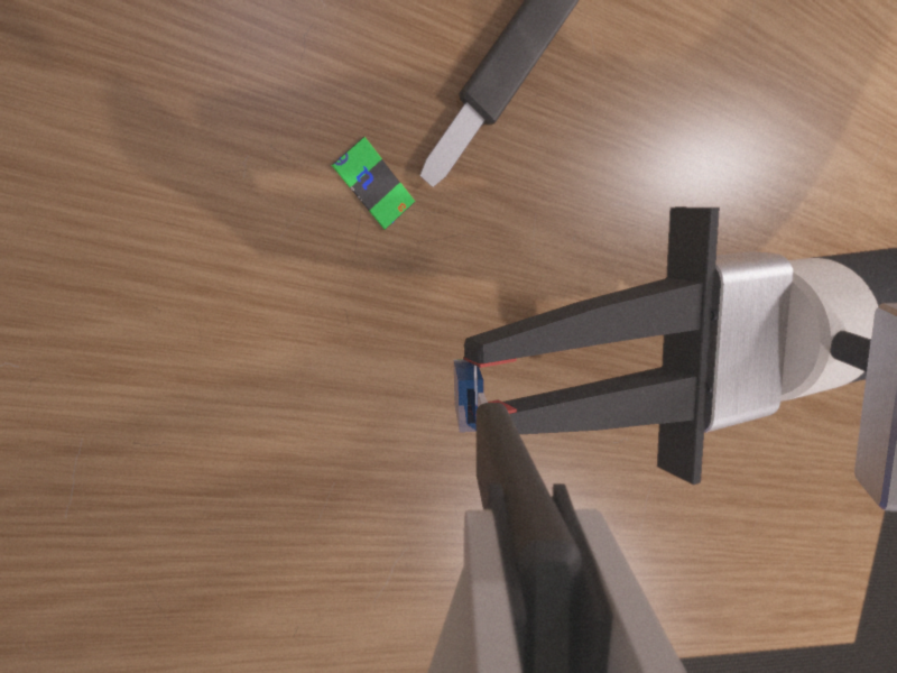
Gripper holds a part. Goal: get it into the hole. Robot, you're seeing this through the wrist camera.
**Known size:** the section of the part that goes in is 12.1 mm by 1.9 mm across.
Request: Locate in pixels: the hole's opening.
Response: (471, 406)
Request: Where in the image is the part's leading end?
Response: (479, 405)
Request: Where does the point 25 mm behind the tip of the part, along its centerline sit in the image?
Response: (485, 424)
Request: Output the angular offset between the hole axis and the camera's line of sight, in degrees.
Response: 20
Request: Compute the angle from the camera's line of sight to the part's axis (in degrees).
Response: 14
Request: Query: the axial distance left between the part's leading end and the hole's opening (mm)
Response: 11.2
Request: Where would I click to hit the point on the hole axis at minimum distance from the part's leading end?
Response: (474, 417)
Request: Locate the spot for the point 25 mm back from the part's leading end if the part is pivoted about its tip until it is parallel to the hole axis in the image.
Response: (487, 433)
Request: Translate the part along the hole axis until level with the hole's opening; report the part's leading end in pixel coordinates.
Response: (476, 395)
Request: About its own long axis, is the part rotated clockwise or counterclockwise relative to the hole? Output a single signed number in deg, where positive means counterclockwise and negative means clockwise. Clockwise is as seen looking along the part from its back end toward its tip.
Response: -1
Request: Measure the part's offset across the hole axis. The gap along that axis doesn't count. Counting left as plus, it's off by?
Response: -2.6 mm
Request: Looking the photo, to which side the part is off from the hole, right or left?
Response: Right
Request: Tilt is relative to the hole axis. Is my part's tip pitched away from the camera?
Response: Yes.
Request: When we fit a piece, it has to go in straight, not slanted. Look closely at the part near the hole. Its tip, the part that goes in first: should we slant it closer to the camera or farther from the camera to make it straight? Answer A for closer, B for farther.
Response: A
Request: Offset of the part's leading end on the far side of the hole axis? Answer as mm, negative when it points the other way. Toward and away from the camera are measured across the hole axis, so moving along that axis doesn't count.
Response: -3.5
